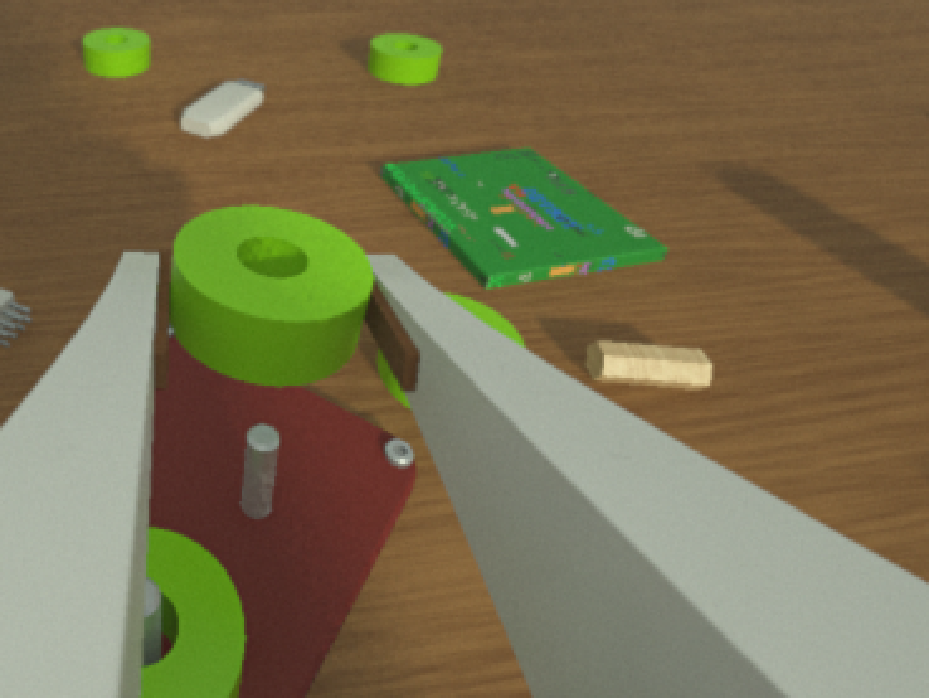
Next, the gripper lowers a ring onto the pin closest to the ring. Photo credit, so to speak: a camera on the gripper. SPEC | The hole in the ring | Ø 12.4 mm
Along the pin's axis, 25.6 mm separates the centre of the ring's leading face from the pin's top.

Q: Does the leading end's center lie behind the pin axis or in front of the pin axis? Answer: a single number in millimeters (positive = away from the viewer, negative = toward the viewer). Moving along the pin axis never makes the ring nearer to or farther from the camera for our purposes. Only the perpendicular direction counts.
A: 5
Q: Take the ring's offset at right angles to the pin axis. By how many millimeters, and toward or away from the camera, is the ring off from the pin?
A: 5 mm away from the camera.
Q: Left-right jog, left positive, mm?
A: -3 mm
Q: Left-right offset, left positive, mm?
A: 3 mm
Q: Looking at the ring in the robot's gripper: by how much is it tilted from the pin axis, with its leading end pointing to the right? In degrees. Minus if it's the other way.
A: -3.4
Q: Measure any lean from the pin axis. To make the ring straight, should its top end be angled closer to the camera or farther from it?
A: It should be angled closer to the camera.
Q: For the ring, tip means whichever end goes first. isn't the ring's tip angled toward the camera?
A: yes
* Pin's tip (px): [263, 434]
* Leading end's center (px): [261, 318]
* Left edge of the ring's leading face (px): [169, 301]
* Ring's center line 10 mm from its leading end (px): [269, 273]
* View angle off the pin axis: 38.9°
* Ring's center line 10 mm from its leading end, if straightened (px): [265, 275]
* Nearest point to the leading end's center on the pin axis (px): [274, 338]
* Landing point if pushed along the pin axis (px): [252, 414]
